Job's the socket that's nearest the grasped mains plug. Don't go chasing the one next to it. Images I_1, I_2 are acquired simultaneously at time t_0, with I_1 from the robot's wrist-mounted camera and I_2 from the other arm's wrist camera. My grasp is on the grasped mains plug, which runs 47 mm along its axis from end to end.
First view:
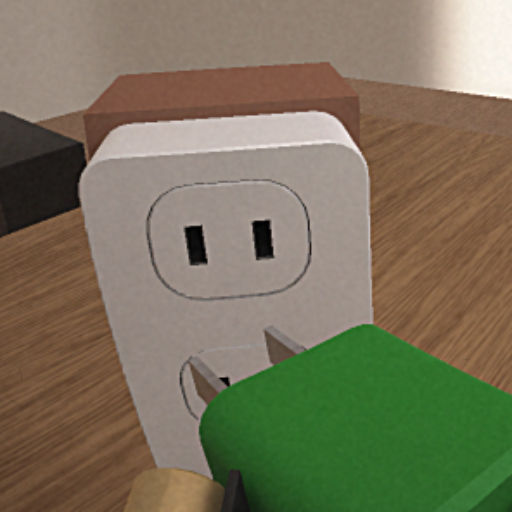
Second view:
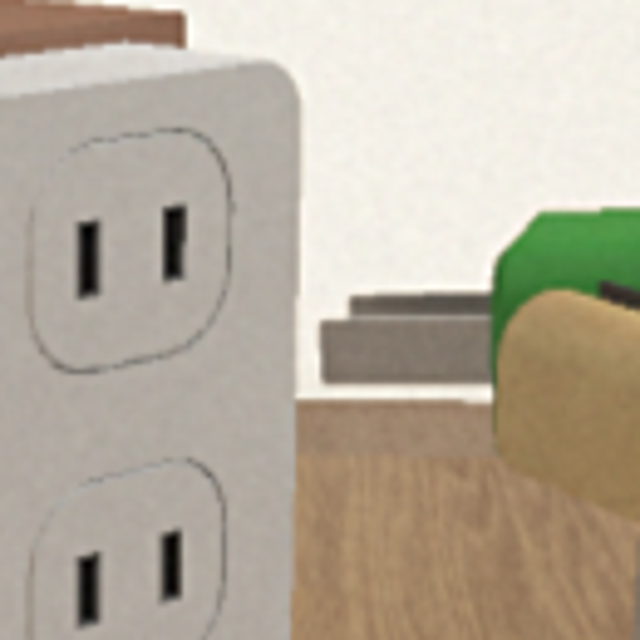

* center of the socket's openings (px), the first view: [229, 243]
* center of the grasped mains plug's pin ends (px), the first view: [233, 358]
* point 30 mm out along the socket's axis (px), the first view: [232, 338]
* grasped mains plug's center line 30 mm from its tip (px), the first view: [367, 468]
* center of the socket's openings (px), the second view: [132, 251]
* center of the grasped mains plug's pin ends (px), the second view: [334, 337]
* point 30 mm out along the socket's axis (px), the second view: [350, 292]
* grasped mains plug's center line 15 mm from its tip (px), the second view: [488, 337]
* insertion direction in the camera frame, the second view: [-0.65, -0.21, 0.73]
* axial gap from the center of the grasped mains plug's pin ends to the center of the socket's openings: 28.6 mm
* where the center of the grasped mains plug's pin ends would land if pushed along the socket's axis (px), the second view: [128, 295]
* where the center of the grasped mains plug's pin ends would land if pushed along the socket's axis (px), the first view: [229, 265]
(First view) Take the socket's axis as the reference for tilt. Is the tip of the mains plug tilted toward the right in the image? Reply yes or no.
no
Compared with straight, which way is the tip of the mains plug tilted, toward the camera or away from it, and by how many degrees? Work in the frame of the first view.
Away from the camera, 7.5°
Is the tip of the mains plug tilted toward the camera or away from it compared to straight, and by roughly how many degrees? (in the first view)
Away from the camera, 7.5°
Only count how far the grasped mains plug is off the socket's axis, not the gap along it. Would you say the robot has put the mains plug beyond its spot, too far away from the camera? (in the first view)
Yes
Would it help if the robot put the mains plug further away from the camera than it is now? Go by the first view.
No
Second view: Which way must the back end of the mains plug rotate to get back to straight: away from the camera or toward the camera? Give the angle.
Toward the camera, 26.0°
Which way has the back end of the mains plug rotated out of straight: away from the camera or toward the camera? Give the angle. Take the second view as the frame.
Away from the camera, 26.0°
